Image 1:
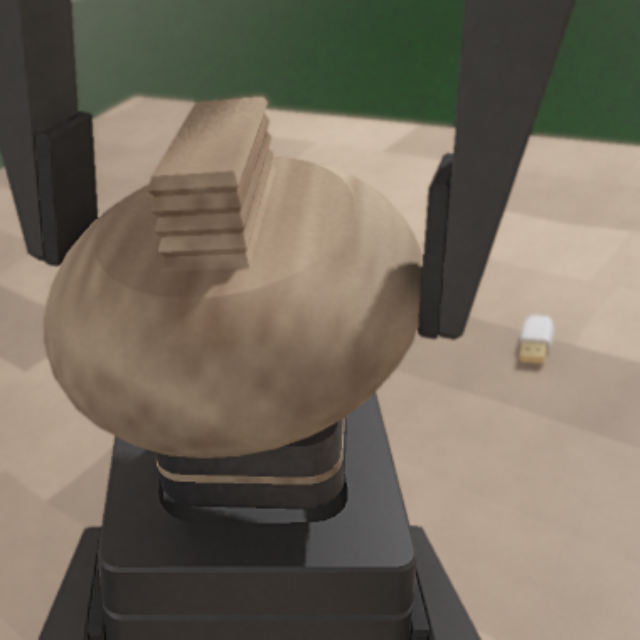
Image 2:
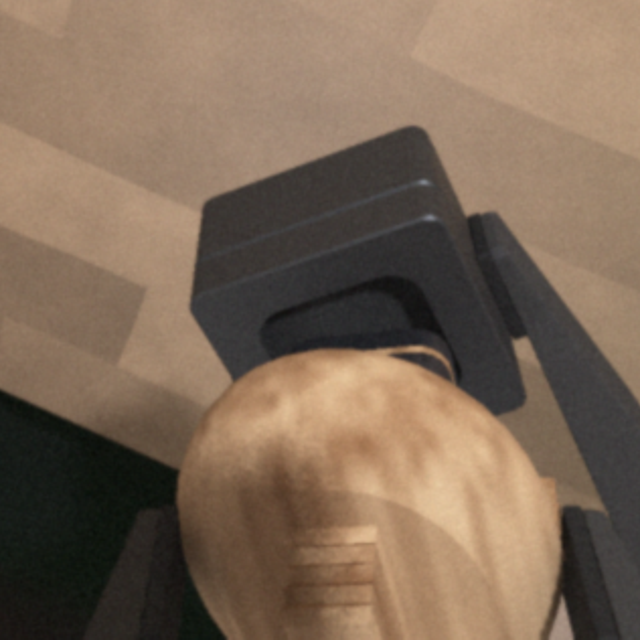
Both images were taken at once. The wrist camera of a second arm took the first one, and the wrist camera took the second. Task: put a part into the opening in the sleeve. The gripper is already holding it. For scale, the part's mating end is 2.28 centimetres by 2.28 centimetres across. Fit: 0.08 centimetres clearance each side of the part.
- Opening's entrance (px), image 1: (250, 451)
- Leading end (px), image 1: (259, 447)
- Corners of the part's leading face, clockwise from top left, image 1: (194, 396), (345, 396), (339, 510), (161, 505)
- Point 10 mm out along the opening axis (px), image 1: (250, 392)
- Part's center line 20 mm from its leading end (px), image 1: (239, 314)
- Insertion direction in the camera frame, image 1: [0.04, 0.92, 0.40]
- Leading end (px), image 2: (379, 393)
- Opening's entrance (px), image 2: (361, 355)
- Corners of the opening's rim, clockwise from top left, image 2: (247, 321), (410, 266), (471, 389), (316, 436)
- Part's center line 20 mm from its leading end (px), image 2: (369, 511)
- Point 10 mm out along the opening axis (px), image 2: (365, 409)
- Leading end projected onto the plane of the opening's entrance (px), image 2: (377, 371)
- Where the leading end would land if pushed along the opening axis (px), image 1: (259, 471)
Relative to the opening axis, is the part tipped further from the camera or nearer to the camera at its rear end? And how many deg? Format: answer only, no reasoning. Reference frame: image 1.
3.9 deg further
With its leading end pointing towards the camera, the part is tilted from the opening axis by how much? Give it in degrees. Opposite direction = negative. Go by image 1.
3.9
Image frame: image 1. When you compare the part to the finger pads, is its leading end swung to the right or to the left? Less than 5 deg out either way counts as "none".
Right
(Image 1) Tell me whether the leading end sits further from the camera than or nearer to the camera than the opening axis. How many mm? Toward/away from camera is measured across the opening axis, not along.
4 mm nearer
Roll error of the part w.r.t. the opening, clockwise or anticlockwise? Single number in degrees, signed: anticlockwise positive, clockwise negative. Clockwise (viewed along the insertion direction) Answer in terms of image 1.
-9.4
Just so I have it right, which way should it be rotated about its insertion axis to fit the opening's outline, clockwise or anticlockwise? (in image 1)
Anticlockwise
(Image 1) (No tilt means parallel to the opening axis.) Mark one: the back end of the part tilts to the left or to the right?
left
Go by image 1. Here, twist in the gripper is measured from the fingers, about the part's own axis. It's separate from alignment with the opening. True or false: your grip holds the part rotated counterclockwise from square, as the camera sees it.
True
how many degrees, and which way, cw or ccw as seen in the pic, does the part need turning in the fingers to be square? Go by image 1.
12.2° cw
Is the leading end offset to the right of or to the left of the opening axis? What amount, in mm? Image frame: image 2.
2 mm right
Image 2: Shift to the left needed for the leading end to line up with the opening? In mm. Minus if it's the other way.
2
